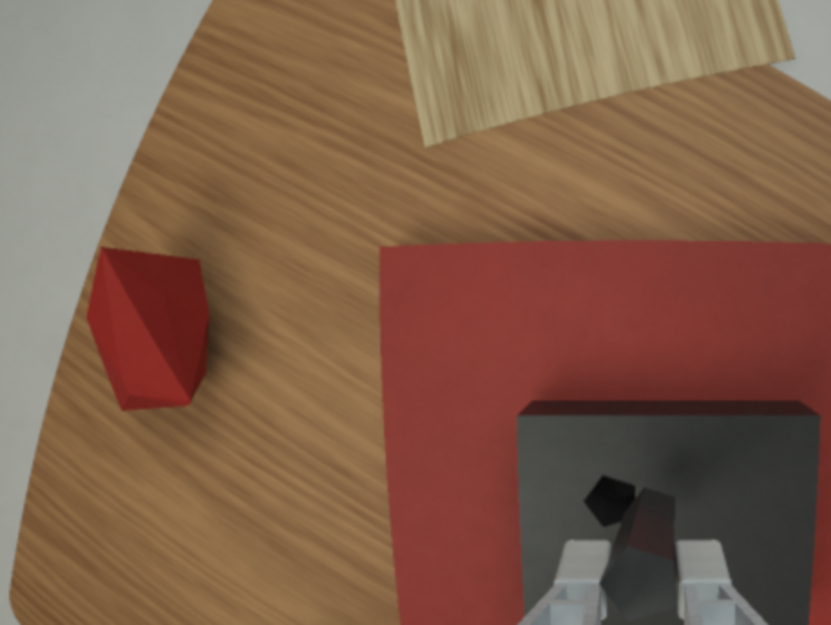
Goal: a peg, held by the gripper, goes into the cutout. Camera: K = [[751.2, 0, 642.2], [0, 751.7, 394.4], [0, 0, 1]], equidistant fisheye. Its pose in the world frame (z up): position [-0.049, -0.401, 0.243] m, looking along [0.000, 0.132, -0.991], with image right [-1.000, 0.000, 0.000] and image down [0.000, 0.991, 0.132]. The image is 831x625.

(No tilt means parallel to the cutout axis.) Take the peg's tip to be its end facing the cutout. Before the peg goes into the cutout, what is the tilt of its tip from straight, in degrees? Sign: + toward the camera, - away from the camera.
-6°

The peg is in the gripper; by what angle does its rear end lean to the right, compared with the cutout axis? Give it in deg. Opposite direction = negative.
-3

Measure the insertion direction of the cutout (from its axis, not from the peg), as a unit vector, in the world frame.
[0.00, 0.00, -1.00]

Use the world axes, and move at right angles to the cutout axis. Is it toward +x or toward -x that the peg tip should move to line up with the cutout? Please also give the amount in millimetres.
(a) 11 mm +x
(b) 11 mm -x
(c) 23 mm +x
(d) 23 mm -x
a

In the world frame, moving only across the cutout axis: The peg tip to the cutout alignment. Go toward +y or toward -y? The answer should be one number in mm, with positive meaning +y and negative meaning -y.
2
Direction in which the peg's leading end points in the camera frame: [0.04, -0.03, 1.00]

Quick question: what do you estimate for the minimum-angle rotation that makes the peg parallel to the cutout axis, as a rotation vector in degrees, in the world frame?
[-6, -3, 0]
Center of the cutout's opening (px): [611, 501]

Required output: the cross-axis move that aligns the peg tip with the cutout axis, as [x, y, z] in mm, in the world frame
[11.2, 2.1, 0.0]

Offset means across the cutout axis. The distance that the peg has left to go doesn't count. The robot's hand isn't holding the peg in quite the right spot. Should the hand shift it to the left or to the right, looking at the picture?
It should shift it to the left.

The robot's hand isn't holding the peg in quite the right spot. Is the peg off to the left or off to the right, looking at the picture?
It's off to the right.
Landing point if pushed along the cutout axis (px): [651, 494]
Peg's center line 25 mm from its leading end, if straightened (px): [653, 544]
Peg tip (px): [652, 512]
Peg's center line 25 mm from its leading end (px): [649, 533]

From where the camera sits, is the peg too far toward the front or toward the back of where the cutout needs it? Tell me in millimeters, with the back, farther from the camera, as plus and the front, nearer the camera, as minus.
-3 mm

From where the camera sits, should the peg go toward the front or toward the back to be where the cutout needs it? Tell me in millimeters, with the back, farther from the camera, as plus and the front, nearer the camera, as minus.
+3 mm

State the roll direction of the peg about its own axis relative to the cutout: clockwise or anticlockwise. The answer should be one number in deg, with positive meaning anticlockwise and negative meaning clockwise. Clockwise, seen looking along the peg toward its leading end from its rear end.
0
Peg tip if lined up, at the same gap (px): [608, 520]
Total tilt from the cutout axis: 6 degrees
